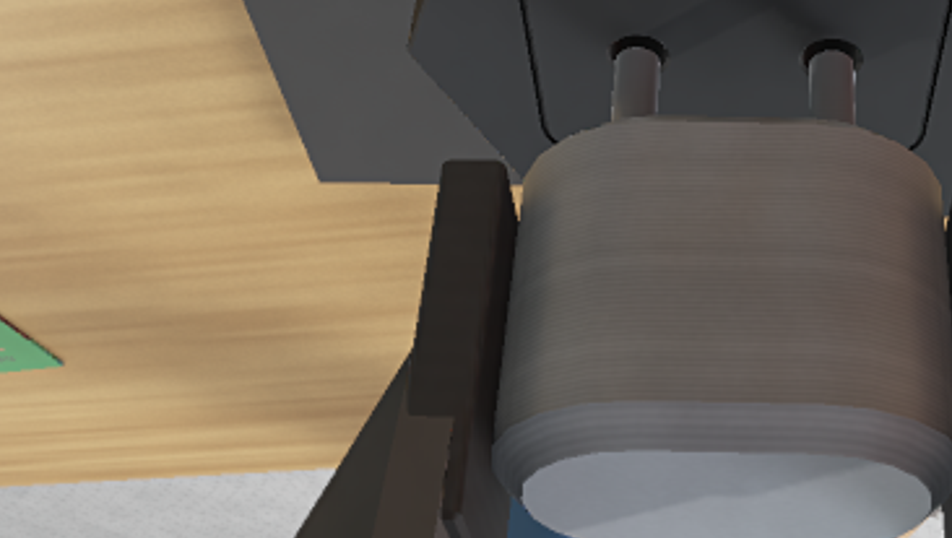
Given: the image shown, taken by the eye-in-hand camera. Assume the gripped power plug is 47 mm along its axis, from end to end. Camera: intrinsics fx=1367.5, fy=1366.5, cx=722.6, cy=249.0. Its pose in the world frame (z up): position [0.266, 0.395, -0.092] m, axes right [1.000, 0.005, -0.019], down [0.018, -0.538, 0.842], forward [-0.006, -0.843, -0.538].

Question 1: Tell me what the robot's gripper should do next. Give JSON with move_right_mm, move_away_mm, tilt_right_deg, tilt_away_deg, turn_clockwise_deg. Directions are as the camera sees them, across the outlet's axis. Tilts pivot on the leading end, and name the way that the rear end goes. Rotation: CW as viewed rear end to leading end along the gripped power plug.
{"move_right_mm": 0.0, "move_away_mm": 0.0, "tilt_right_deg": 0, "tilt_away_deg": 0, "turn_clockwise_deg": 0}

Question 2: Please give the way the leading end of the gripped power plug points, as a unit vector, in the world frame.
[0.00, 0.00, -1.00]

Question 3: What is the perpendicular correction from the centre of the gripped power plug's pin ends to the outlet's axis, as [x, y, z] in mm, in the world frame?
[0.0, 0.0, 0.0]
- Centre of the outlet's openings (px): (734, 58)
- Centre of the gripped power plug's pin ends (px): (734, 60)
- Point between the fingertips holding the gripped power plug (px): (731, 233)
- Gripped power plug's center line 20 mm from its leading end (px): (731, 229)
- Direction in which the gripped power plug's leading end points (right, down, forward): [0.02, -0.84, 0.54]

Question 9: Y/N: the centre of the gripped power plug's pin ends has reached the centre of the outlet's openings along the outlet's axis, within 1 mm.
Yes
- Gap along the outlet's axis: 0.2 mm
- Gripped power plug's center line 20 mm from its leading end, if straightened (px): (731, 229)
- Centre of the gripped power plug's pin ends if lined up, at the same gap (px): (734, 60)
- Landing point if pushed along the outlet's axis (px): (734, 58)
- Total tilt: 0°
